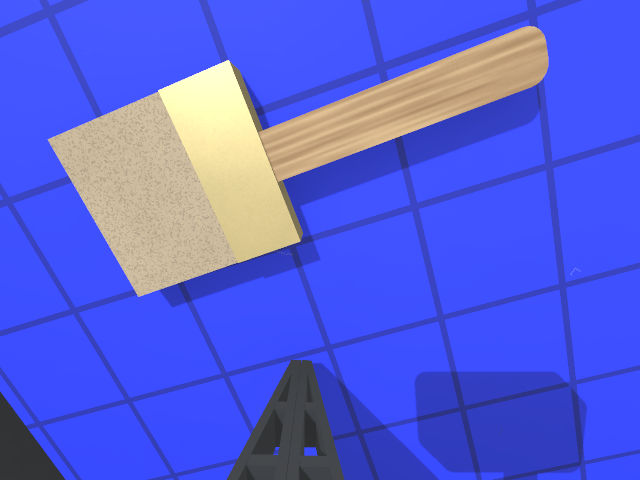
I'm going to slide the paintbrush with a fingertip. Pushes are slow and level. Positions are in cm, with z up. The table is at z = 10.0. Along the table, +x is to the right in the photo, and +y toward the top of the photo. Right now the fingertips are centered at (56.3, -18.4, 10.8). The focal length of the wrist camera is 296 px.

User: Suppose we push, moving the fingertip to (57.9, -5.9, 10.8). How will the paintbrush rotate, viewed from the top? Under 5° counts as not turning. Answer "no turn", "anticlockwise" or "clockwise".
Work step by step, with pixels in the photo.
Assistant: The push goes from (301, 374) to (342, 64).
In the photo, it goes mostly up.
The center of mass is at (250, 165).
The push's line passes right of the center of mass.
Pushing up, right of the center of mass, turns it counterclockwise.
Answer: anticlockwise

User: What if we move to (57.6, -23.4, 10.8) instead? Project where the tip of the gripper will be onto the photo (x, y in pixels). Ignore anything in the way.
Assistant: (329, 458)

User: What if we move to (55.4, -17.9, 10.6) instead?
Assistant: (281, 361)
